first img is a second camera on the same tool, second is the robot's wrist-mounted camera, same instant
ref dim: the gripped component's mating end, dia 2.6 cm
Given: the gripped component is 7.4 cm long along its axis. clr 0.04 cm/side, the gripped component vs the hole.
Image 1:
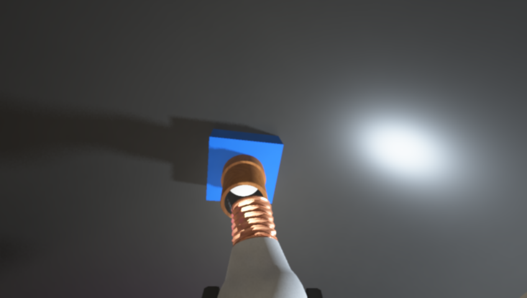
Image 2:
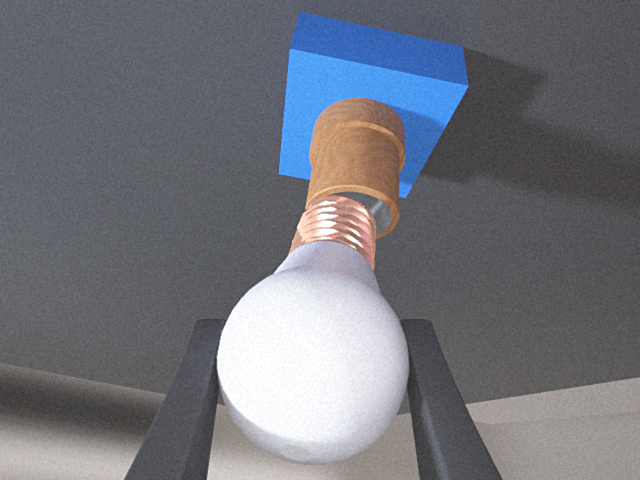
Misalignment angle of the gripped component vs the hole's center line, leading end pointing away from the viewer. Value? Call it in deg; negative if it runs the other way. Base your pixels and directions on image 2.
20.5
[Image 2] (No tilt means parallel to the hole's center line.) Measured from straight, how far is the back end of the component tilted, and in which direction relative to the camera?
20.5°, toward the camera
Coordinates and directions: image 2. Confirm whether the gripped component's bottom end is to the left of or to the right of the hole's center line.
left
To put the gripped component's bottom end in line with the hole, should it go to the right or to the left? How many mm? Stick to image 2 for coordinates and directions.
right, 4.3 mm
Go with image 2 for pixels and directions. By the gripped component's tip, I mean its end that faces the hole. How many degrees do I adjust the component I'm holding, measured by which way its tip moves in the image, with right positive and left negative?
-2.0°
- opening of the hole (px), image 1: [244, 202]
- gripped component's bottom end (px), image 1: [251, 205]
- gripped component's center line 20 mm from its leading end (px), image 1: [254, 236]
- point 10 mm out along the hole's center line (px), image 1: [244, 212]
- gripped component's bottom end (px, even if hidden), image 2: [337, 226]
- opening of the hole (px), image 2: [351, 217]
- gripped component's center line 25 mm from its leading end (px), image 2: [328, 275]
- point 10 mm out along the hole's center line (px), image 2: [349, 241]
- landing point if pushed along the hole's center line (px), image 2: [338, 216]
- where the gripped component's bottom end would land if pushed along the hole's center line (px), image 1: [250, 201]
